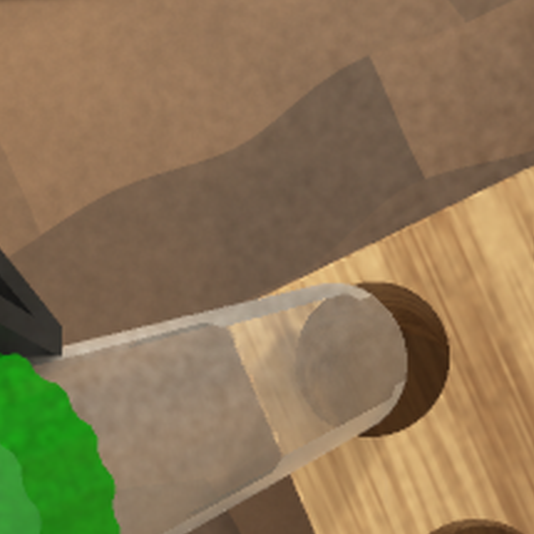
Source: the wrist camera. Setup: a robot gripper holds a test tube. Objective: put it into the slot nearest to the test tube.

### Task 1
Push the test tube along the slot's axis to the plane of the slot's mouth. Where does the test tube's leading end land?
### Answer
(341, 364)
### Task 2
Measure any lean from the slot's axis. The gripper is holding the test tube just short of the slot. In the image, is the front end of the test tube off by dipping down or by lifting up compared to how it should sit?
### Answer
up
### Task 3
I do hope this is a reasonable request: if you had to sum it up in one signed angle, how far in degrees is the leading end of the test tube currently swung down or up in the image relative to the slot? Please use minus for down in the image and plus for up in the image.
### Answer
+17°
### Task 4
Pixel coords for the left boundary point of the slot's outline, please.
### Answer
(294, 361)
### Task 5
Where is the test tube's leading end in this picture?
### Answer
(336, 359)
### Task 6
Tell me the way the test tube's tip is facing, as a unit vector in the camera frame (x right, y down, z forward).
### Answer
[0.40, -0.29, 0.87]
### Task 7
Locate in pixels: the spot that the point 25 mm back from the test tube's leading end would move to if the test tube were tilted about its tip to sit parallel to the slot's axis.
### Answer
(313, 333)
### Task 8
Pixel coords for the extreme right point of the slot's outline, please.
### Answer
(449, 357)
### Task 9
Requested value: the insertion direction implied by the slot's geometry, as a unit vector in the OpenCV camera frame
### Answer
[0.19, 0.00, 0.98]
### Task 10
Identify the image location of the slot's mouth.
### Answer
(371, 359)
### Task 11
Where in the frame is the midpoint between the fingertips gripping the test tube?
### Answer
(30, 516)
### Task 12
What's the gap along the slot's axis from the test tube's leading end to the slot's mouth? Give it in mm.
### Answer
Can't tell exactly when looking along the axis: probably 0 to 18 mm. A side view would help.
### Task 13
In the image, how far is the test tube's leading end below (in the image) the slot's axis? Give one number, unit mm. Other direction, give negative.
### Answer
0.8
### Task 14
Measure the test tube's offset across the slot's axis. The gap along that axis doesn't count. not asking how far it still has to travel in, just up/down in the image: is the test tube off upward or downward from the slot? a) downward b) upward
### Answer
a
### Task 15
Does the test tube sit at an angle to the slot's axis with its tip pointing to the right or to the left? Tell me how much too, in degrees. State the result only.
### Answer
13° right
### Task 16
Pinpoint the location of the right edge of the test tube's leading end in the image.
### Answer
(401, 359)
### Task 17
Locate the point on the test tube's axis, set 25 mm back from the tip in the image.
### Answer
(278, 382)
